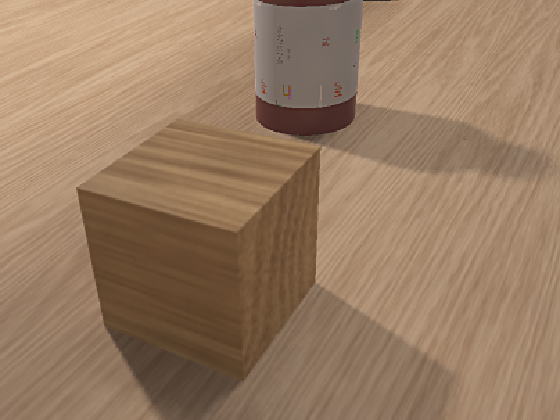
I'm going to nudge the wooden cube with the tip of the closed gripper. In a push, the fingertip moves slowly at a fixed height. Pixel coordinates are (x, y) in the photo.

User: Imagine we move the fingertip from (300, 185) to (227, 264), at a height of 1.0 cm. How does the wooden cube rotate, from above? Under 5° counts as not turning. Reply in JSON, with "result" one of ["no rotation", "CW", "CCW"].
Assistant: {"result": "no rotation"}
